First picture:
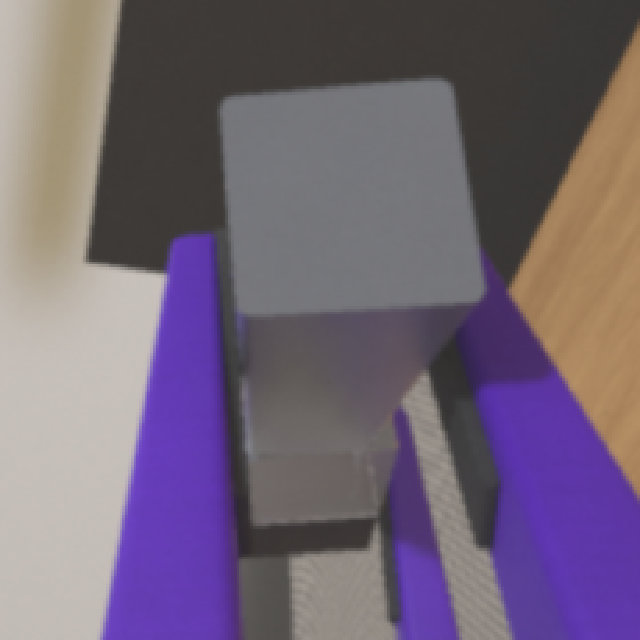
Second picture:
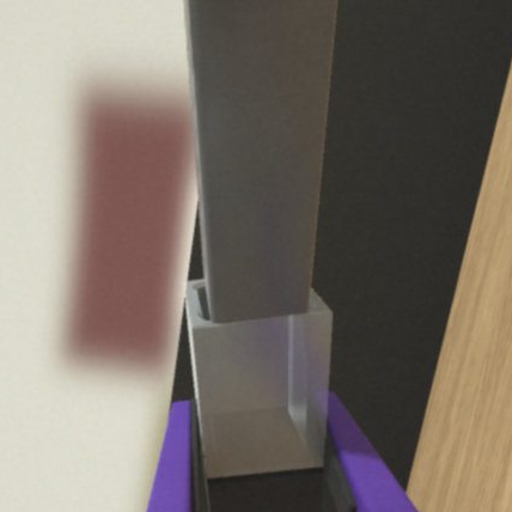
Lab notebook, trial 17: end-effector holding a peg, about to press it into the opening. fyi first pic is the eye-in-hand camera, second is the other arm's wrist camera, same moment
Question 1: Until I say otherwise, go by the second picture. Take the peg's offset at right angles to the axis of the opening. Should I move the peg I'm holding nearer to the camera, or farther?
I should move it farther.

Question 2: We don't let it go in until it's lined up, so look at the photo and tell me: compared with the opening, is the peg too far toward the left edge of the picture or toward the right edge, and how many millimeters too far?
Toward the right edge, 1 mm

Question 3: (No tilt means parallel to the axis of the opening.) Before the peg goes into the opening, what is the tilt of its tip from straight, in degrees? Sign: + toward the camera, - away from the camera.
-11°

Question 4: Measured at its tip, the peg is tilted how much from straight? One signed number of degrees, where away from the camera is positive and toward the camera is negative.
+11°

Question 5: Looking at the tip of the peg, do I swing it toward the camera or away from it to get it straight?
Toward
